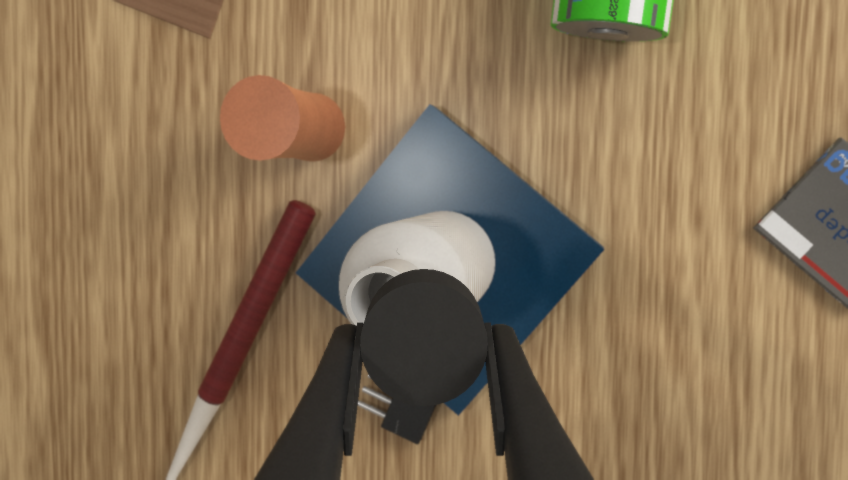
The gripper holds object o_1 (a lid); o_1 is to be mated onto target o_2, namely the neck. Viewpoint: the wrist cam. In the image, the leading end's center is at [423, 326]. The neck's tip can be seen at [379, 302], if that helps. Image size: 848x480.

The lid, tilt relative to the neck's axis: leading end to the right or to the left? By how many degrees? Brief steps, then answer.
Leading end at [423, 326]
10 mm back along its center line: [423, 341]
If it were straight, that would be at [412, 337]
The difference has a component of 11.1 px to the right
At about 5.92 px/mm, that's 11.1 / 5.92 = 1.9 mm
Its back end leans asin(1.9 / 10) = 11° that way, so its leading end points to the left
Answer: 11° left

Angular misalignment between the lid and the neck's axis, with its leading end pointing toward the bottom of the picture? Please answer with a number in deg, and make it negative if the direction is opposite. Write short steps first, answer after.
Leading end at [423, 326]
10 mm back along its center line: [423, 341]
If it were straight, that would be at [412, 337]
The difference has a component of 4.0 px toward the bottom of the picture
At about 5.95 px/mm, that's 4.0 / 5.95 = 0.7 mm
Its back end leans asin(0.7 / 10) = 4° that way, so its leading end points toward the top of the picture
Answer: -4
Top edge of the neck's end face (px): [379, 266]
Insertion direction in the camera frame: [0.19, -0.08, 0.98]
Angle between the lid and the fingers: 18°
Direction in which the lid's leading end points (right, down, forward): [0.00, -0.14, 0.99]

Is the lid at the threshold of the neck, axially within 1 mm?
No
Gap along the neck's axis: 25.0 mm
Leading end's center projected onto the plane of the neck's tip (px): [446, 304]
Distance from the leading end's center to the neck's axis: 14.3 mm
